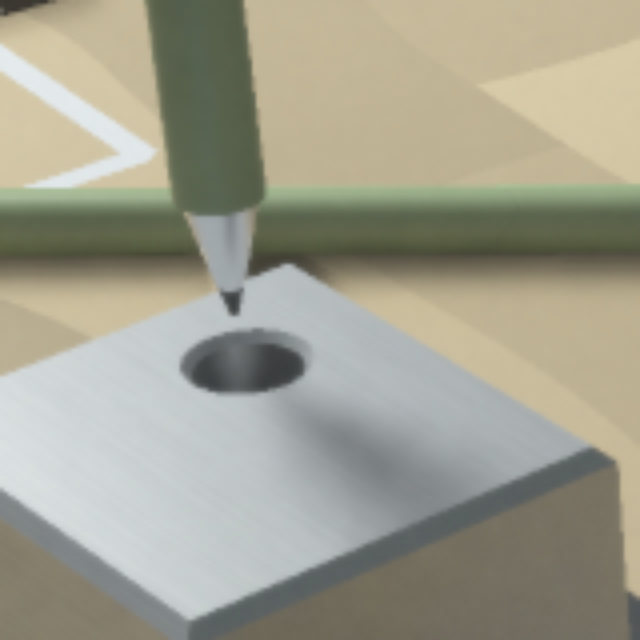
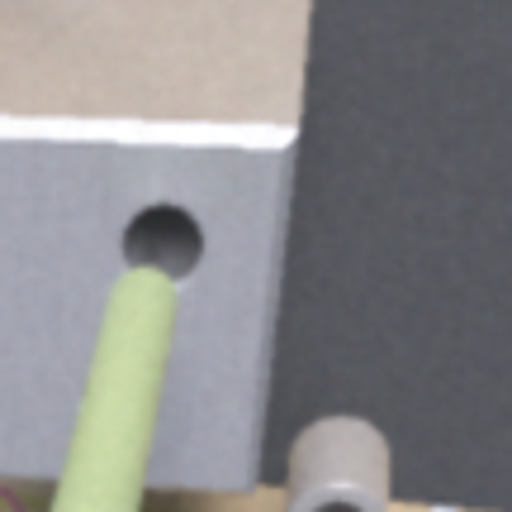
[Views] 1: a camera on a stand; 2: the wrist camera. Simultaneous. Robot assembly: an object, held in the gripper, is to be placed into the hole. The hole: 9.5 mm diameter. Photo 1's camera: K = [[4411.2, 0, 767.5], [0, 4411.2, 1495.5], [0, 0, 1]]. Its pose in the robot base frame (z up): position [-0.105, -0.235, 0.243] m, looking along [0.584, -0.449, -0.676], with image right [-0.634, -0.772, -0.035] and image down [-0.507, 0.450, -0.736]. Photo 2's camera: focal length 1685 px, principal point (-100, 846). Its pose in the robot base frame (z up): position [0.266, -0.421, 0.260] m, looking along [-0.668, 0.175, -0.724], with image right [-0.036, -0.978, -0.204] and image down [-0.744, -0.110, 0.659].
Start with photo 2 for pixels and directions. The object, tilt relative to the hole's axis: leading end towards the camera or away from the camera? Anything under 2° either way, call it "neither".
neither
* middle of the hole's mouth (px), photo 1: (247, 361)
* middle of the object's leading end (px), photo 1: (234, 314)
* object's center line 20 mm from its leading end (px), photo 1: (204, 83)
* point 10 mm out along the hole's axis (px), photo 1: (233, 250)
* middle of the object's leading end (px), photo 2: (152, 263)
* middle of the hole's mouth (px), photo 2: (161, 247)
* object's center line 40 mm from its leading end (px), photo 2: (113, 432)
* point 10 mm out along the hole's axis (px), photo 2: (153, 283)
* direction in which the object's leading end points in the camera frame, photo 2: [0.20, -0.66, 0.72]
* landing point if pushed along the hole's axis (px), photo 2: (156, 247)
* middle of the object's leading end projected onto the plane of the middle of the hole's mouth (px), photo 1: (240, 364)
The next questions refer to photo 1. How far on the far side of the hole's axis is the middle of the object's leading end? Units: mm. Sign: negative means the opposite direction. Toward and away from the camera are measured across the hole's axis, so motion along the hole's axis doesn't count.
0
